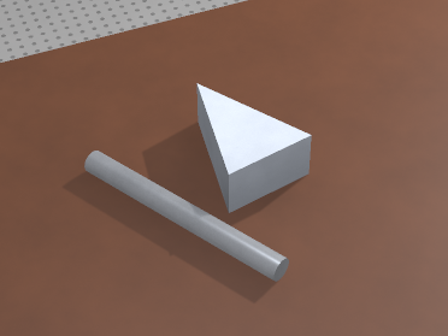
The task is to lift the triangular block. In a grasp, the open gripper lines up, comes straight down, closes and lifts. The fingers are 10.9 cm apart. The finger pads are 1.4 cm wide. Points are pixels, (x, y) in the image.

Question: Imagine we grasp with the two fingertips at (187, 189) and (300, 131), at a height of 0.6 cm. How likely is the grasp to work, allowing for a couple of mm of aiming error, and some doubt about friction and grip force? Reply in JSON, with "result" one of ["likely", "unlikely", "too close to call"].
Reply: {"result": "likely"}
